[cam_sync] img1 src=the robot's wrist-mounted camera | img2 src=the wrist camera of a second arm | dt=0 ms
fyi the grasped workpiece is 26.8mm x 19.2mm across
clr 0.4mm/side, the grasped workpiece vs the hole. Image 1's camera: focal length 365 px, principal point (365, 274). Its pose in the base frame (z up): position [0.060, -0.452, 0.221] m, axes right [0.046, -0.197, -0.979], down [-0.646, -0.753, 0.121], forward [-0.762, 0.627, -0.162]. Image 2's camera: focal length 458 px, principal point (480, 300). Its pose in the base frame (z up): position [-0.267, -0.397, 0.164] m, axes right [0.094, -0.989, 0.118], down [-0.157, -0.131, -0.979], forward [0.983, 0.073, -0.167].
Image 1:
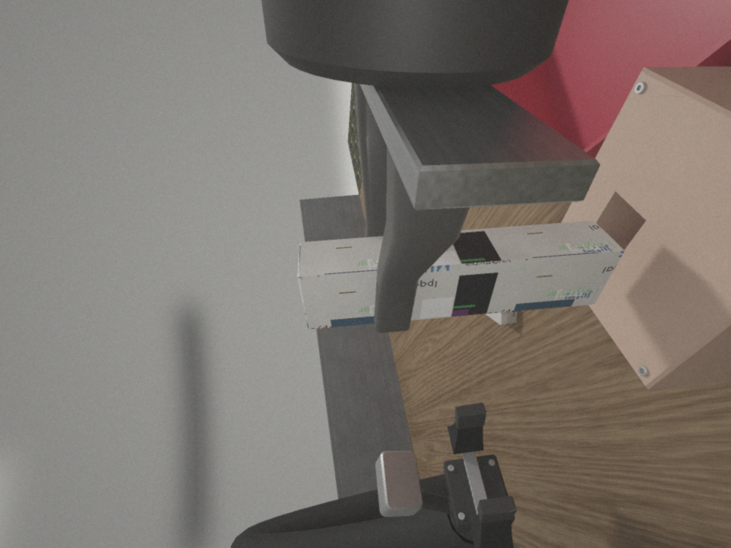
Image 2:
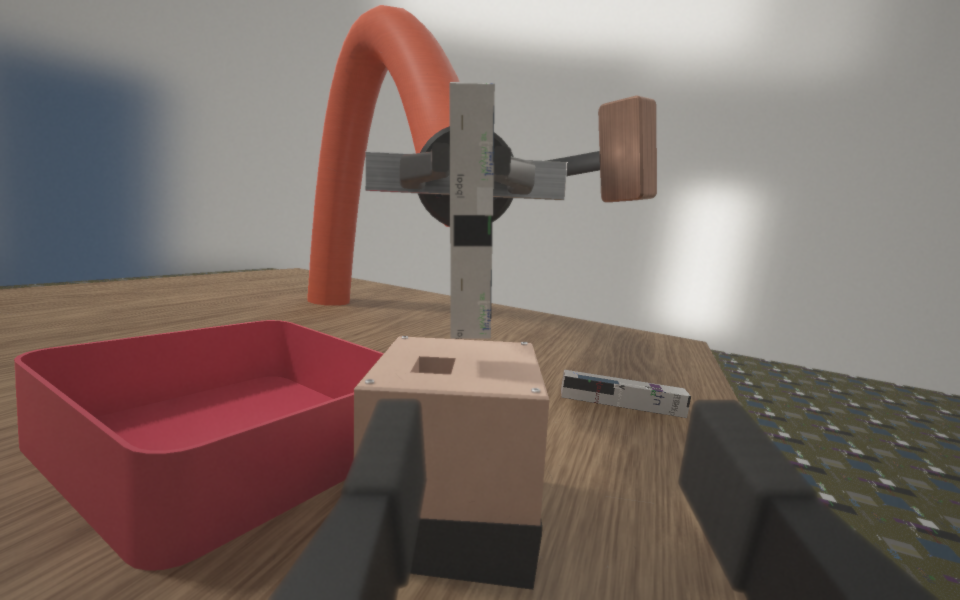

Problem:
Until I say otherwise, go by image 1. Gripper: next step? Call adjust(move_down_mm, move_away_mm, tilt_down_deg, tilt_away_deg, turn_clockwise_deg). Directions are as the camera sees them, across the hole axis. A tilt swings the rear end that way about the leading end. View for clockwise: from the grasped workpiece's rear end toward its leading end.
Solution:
adjust(-12.3, 12.6, -1, -3, 5)
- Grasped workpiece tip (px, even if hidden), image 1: (595, 262)
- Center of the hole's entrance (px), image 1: (612, 231)
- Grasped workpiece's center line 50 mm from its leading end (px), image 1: (470, 272)
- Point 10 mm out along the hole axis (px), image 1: (590, 233)
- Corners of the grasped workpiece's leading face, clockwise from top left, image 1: (595, 222), (624, 251), (595, 302), (572, 272)
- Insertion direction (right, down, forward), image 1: [0.99, -0.07, 0.11]
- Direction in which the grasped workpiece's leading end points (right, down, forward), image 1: [1.00, -0.08, 0.05]
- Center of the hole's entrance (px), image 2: (434, 364)
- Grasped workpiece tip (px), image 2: (469, 331)
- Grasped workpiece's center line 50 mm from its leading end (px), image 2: (470, 231)
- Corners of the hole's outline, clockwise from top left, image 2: (419, 356), (455, 358), (451, 374), (409, 372)
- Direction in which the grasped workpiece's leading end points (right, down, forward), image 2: [-0.01, 0.98, 0.21]
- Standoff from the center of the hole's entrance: 18.5 mm
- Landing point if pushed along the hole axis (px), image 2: (468, 366)
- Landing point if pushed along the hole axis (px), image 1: (638, 259)
